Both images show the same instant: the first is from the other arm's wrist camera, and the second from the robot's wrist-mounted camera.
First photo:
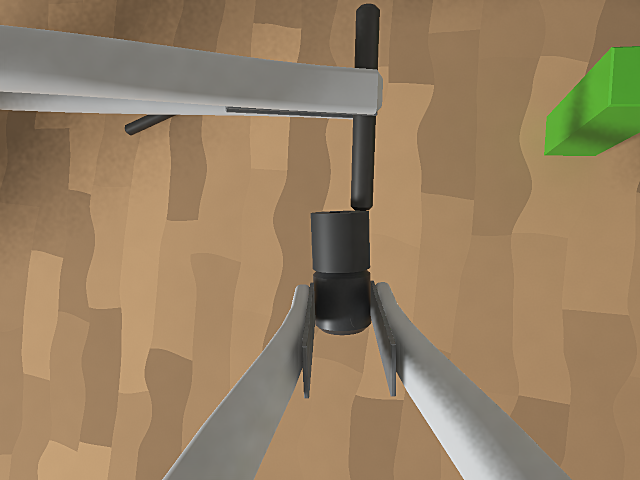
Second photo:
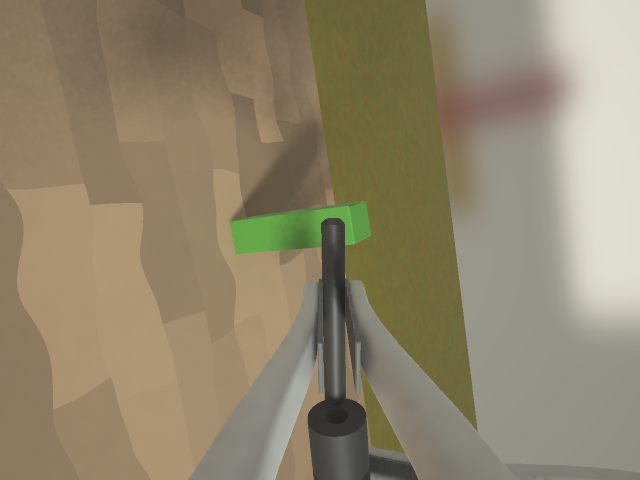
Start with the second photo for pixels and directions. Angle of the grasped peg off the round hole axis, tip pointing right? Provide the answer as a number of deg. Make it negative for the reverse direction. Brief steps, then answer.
Tip at [335, 400]
50 mm back along its center line: [333, 244]
If it were straight, that would be at [321, 246]
The difference has a component of 11.4 px right
At about 3.53 px/mm, that's 11.4 / 3.53 = 3.2 mm
Its tail end leans asin(3.2 / 50) = 4° that way, so its tip points left
Answer: -4

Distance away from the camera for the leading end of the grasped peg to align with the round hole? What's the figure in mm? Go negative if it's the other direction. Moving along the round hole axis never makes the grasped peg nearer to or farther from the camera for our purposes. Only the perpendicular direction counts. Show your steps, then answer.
The second photo: tip at [335, 400], round hole at [336, 415]
The first photo: tip at [361, 210], round hole at [339, 212]
Let g be the gap along the axis, d the offset away from the second photo's camera, and s the offset to the right in the second photo
s ≈ 0.0 mm
In the second photo it looks 4.5 mm out along the axis: 0.8 g + 0.61 d = 4.5
In the first photo it looks 6.6 mm across the axis (right is positive): 0.95 d + 0.3 s = 6.6
Solving: g = 0.3 mm, d = 6.9 mm
Answer: -6.9

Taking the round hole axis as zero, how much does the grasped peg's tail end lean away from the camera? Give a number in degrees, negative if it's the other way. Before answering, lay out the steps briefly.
Tip at [335, 400]
50 mm back along its center line: [333, 244]
If it were straight, that would be at [321, 246]
The difference has a component of 1.6 px away from the camera
At about 0.93 px/mm, that's 1.6 / 0.93 = 1.7 mm
Its tail end leans asin(1.7 / 50) = 2° that way, so its tip points toward the camera
Answer: 2
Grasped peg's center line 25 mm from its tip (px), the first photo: [364, 125]
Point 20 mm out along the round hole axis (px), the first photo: [337, 144]
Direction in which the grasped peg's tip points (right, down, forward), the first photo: [-0.02, 0.99, 0.17]
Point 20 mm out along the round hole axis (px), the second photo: [331, 355]
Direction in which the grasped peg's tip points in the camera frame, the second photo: [0.02, 0.98, 0.22]
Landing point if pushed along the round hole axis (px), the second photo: [335, 401]
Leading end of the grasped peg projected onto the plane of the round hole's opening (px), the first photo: [361, 211]

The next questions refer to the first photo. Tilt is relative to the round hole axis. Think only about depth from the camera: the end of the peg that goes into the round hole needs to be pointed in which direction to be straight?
Toward the camera
